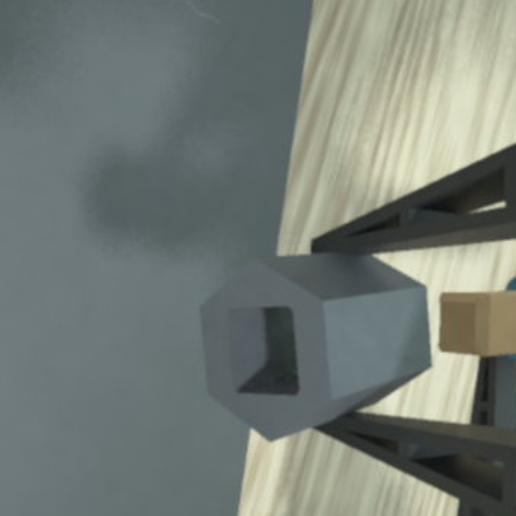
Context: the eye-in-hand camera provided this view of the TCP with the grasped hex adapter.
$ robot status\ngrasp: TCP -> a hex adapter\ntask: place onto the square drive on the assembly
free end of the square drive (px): (457, 323)
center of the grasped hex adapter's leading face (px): (370, 327)
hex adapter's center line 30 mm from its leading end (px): (264, 350)
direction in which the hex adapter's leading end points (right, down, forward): [0.59, -0.12, 0.80]
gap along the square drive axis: 25.1 mm
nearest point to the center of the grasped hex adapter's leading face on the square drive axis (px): (370, 327)
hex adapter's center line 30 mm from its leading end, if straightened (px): (235, 334)
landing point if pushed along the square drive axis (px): (457, 323)

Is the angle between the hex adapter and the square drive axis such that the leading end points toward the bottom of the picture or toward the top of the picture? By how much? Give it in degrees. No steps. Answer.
up, 5°

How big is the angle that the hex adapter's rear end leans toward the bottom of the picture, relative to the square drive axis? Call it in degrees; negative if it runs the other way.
5

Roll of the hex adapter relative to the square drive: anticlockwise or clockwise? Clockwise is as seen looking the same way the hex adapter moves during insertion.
anticlockwise

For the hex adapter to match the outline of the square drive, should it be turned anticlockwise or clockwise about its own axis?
clockwise

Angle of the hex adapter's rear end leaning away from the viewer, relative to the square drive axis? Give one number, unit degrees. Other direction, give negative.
-12

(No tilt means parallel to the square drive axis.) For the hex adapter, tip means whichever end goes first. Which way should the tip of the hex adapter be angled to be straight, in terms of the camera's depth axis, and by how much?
Toward the camera, 12°
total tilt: 13°
